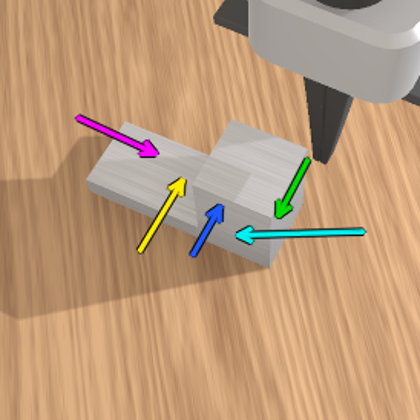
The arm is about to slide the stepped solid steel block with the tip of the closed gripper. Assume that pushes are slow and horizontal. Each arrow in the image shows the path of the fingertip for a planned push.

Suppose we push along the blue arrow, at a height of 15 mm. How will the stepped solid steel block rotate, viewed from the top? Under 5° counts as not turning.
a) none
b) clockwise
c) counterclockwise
a
